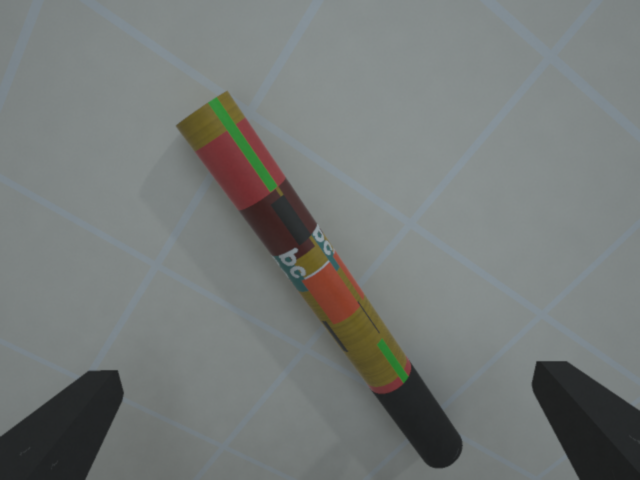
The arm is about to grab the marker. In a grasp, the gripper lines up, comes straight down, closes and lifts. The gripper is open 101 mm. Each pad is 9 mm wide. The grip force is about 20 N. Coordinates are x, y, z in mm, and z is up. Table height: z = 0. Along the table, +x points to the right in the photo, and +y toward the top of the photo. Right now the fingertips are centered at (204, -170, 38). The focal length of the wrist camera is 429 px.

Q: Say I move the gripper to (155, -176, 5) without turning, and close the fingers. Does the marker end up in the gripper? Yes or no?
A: No

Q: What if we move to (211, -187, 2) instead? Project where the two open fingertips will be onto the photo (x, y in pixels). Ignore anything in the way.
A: (197, 345) and (495, 338)
